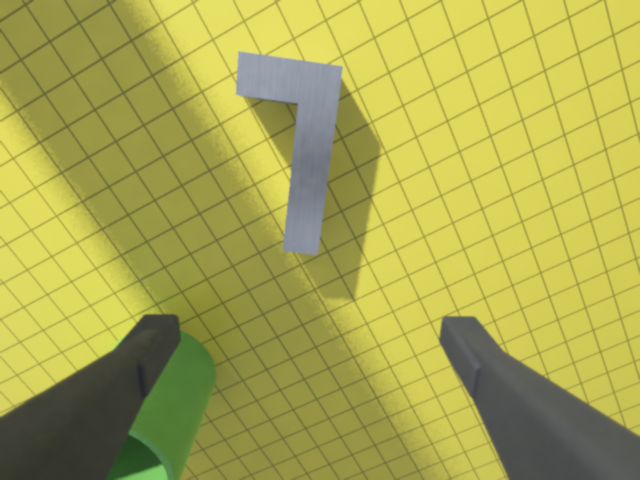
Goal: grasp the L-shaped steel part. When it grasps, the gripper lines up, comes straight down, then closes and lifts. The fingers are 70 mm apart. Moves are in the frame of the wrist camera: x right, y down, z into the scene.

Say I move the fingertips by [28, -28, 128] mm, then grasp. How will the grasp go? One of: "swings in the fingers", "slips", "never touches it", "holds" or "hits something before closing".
hits something before closing
